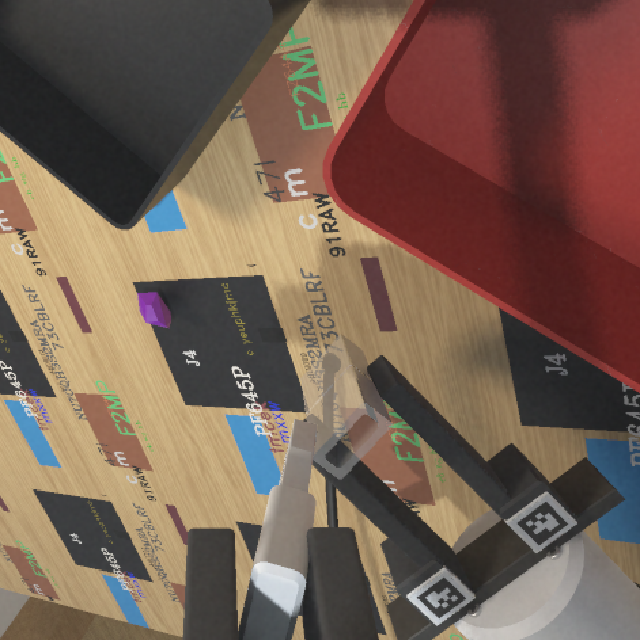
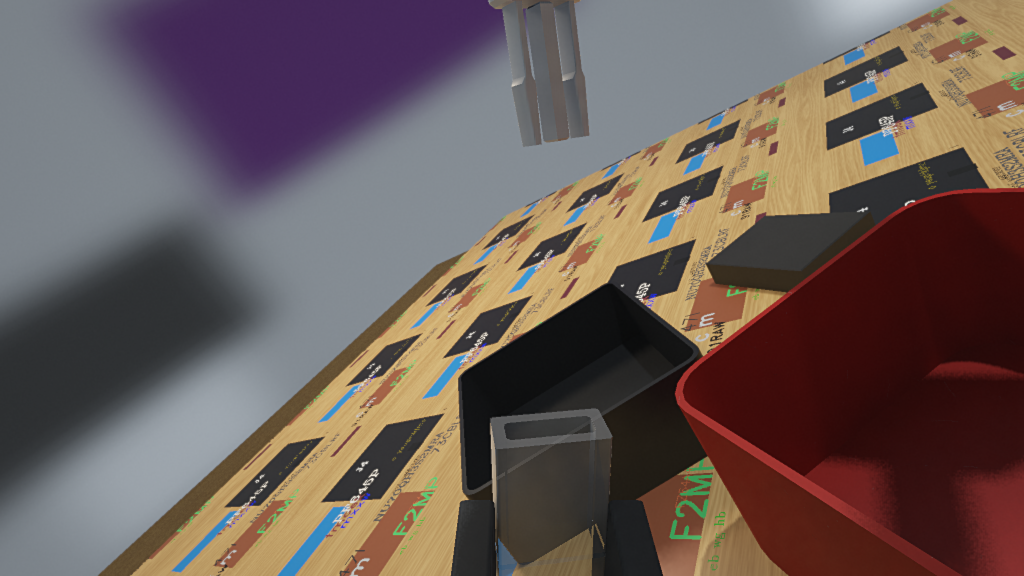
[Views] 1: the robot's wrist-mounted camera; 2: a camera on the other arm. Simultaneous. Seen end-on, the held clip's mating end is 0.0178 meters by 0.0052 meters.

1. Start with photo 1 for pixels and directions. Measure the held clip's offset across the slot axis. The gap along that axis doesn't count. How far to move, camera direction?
27.7 mm away from the camera.
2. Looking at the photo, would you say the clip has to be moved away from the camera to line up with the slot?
Yes
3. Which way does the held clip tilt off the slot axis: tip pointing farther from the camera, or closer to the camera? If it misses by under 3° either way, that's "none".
none
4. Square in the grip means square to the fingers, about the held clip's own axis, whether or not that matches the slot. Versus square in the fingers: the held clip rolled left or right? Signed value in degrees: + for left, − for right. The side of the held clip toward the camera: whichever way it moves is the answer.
-11
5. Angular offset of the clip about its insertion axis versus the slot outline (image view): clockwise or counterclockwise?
counterclockwise
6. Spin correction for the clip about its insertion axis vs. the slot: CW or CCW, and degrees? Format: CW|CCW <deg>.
CW 28
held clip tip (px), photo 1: x=298, y=453
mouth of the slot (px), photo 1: x=351, y=441
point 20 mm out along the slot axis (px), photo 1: x=360, y=475
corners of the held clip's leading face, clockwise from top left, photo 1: x=294, y=418, x=317, y=424, x=302, y=487, x=279, y=481
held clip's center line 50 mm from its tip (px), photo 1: x=267, y=623
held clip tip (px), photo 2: x=556, y=141
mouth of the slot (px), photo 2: x=549, y=427
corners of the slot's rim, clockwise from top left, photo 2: x=503, y=423, x=589, y=415, x=597, y=431, x=506, y=440
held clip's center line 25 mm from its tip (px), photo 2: x=541, y=22
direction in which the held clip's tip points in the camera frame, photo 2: [0.16, 0.95, 0.28]
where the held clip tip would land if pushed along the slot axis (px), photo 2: x=554, y=360
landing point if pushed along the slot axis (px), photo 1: x=288, y=362
